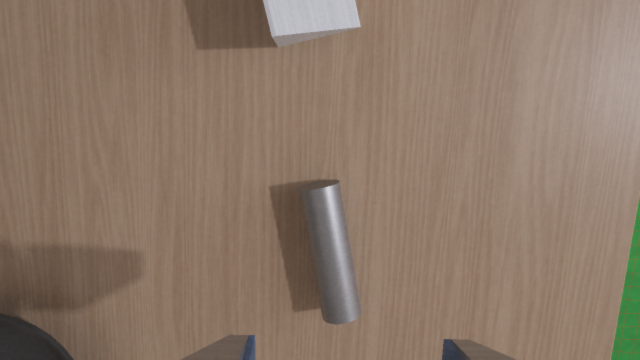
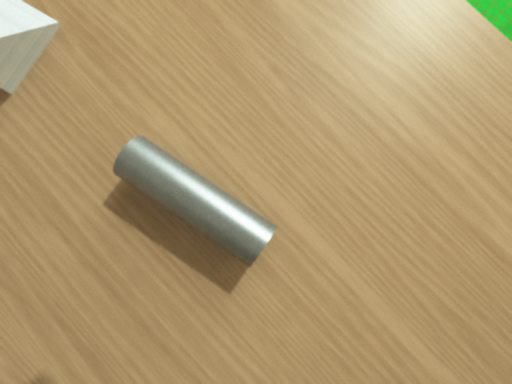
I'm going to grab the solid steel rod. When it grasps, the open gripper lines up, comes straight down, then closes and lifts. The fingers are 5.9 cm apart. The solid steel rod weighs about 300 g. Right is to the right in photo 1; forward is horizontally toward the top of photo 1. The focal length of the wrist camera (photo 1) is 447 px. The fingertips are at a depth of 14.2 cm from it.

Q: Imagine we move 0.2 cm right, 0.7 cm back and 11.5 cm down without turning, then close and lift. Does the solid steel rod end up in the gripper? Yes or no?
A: No
